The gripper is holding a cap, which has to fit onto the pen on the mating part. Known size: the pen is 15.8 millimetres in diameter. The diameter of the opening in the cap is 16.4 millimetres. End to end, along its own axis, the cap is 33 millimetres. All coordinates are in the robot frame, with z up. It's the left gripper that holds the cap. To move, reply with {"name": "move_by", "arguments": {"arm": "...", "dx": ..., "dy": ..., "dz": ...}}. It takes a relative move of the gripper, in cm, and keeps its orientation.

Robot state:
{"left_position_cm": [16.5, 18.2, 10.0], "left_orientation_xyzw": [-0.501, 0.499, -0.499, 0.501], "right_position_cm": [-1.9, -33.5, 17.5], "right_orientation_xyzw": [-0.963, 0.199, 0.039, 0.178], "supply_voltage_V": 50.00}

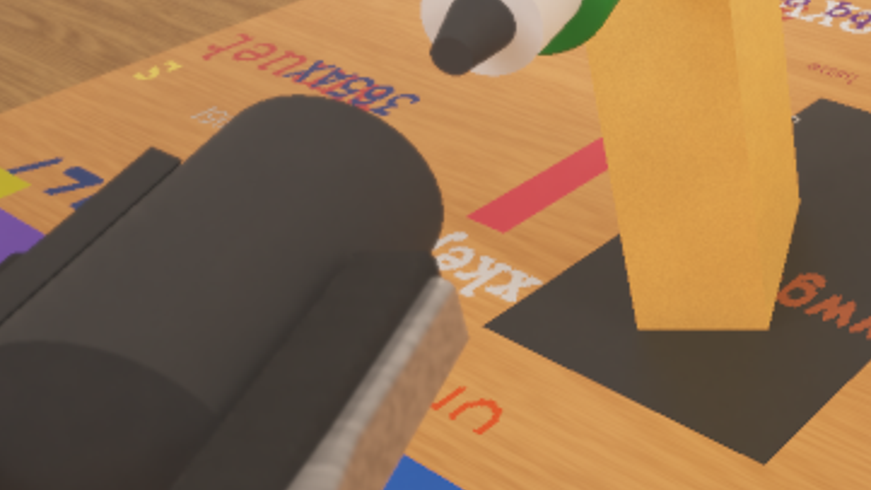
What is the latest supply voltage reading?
50.00 V

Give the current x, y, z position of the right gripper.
[-1.9, -33.5, 17.5]

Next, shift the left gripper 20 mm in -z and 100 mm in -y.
{"name": "move_by", "arguments": {"arm": "left", "dx": 0.0, "dy": -10.0, "dz": -2.0}}
